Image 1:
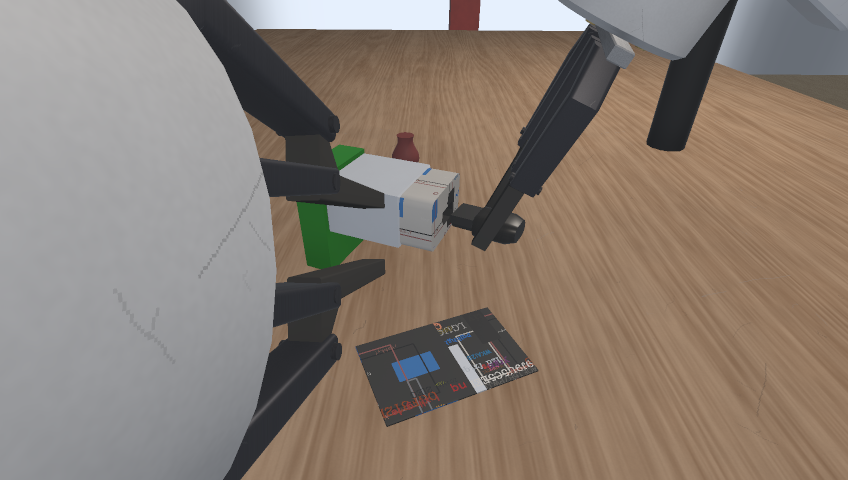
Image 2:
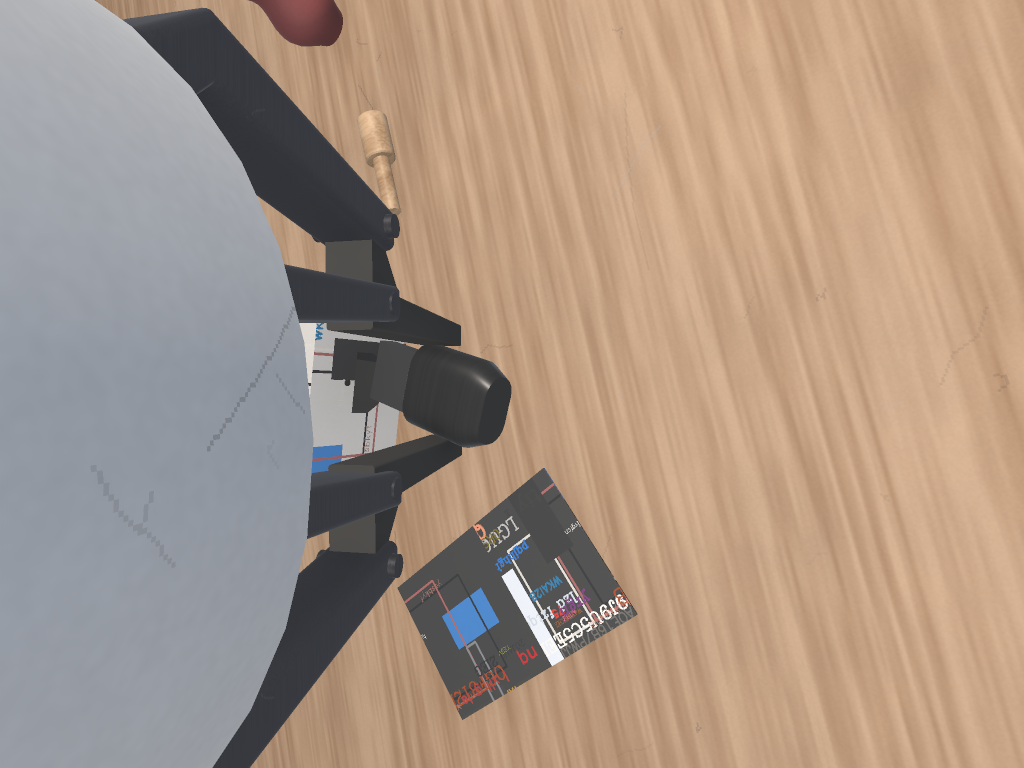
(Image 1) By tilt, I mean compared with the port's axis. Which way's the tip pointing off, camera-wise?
Away from the camera.
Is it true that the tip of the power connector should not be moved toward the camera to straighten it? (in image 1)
No
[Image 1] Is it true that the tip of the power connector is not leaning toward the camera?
Yes
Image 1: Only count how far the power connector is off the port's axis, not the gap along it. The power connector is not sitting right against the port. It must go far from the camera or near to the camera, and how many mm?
Near to the camera, by 5.4 mm.
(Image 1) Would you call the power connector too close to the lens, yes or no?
No
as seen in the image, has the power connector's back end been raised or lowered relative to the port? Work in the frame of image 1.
it's been lowered.
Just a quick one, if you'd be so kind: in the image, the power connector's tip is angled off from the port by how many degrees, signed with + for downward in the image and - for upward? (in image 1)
-2°
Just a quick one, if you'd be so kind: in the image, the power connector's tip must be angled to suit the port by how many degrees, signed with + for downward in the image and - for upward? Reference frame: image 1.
+2°
